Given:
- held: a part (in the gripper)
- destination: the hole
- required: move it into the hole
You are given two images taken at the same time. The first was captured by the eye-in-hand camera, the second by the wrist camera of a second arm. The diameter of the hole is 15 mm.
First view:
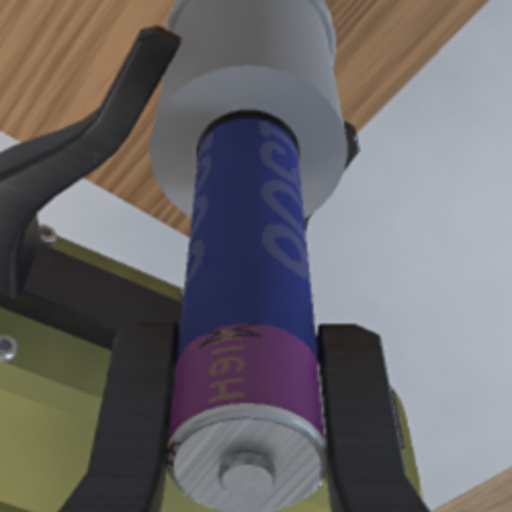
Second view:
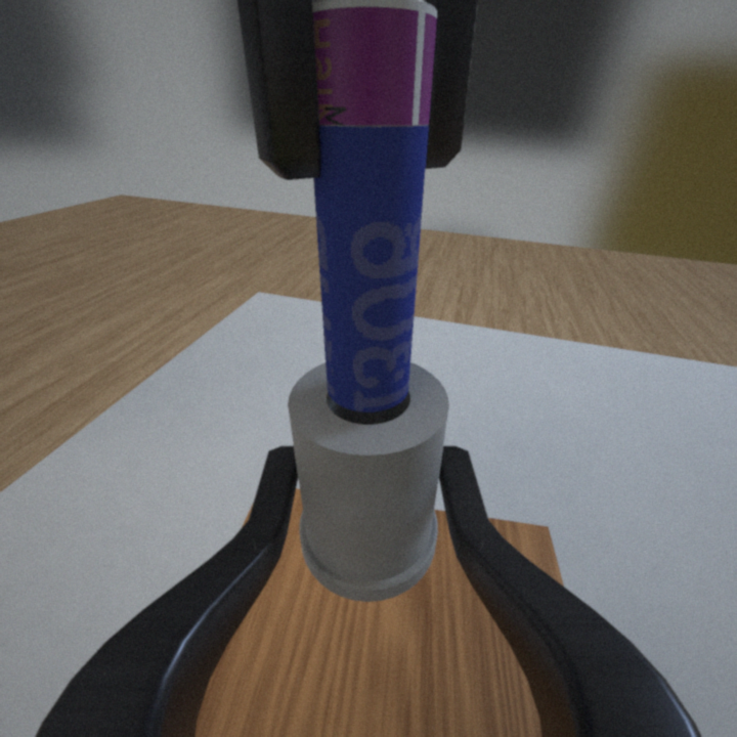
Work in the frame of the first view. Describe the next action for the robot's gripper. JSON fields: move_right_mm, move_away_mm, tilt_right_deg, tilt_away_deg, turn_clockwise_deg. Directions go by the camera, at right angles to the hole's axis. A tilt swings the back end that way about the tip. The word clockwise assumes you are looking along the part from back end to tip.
{"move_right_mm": 0.0, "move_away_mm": 0.2, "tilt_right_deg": 0, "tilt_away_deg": 0, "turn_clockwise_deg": 0}
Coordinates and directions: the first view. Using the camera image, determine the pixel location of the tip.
x=248, y=160
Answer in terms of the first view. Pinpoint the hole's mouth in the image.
x=248, y=155
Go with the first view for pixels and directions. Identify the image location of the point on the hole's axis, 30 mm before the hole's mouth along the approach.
x=246, y=298
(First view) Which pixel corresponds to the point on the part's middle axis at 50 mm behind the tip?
x=247, y=468
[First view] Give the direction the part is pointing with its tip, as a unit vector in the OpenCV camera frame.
[0.00, -0.52, 0.85]
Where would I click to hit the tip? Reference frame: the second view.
x=367, y=387
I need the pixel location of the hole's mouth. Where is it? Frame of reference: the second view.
x=368, y=396
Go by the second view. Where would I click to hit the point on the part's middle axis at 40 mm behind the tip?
x=369, y=119
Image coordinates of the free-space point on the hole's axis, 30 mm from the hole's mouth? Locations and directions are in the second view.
x=368, y=222
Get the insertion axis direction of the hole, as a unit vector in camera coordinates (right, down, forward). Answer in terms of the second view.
[0.00, 0.83, 0.55]
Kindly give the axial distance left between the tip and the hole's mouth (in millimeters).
2 mm
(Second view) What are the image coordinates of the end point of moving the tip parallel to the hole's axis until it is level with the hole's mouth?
x=367, y=396
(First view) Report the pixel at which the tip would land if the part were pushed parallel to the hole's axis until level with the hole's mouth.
x=248, y=153
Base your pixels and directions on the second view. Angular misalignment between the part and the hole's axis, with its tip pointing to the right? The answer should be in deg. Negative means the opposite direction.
0
